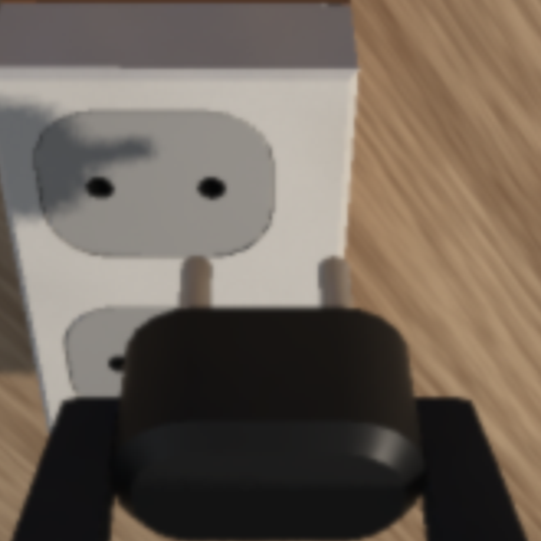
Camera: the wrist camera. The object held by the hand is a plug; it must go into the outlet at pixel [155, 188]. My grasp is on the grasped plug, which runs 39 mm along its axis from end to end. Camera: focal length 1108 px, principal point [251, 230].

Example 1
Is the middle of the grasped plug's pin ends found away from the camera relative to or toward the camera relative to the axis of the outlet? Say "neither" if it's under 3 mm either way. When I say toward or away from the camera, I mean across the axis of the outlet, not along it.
toward
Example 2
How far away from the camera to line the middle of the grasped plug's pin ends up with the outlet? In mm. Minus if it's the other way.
+14
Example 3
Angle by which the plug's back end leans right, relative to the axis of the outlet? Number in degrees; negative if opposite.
0
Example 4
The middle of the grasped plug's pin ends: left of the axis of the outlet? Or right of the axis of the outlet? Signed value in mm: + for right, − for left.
+17
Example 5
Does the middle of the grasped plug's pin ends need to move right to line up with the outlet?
no
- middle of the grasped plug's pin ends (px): [265, 265]
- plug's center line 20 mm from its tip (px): [266, 373]
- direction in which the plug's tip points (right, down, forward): [0.00, -0.66, 0.75]
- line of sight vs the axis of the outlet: 39°
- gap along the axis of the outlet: 33 mm
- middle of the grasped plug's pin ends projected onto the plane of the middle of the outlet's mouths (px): [264, 126]
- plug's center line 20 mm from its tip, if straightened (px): [265, 373]
